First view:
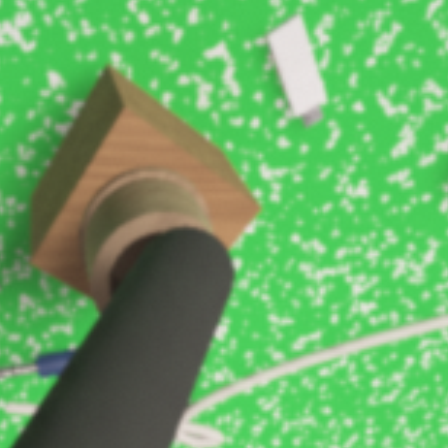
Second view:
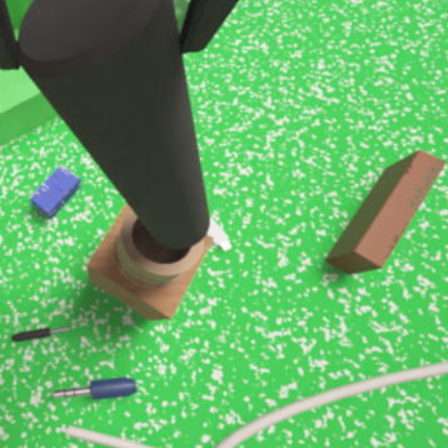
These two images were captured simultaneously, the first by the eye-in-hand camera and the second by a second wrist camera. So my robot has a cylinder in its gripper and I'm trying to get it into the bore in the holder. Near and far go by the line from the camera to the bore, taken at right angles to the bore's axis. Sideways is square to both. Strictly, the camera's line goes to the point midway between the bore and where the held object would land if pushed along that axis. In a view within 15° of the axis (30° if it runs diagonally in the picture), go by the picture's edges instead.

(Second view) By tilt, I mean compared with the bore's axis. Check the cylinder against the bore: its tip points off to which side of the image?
Right
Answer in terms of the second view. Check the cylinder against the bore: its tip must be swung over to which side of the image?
Left
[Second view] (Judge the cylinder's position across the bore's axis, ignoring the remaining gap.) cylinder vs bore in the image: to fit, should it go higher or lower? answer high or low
low
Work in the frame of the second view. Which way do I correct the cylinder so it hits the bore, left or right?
left
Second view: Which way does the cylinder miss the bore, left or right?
right
